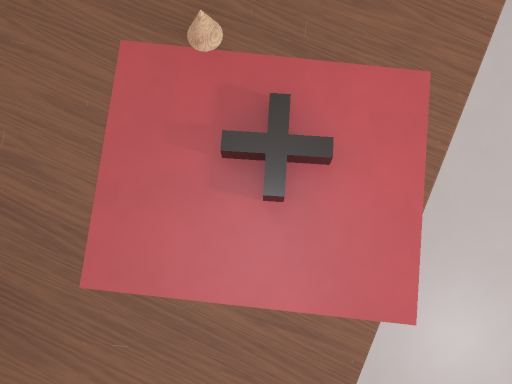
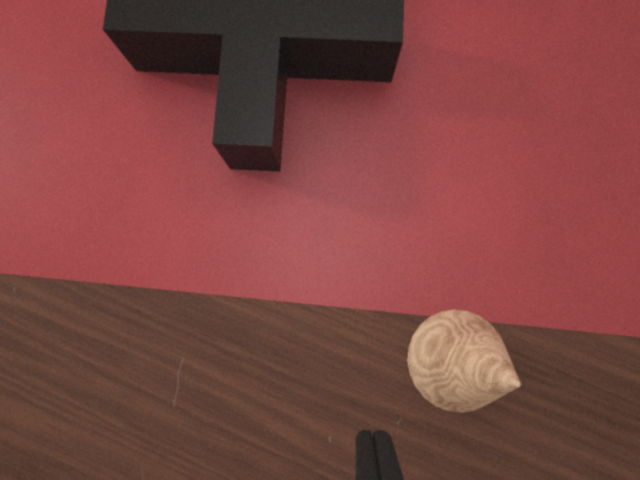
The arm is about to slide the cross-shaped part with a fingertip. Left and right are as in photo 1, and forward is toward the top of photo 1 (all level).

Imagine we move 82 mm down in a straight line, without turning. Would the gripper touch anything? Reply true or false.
true
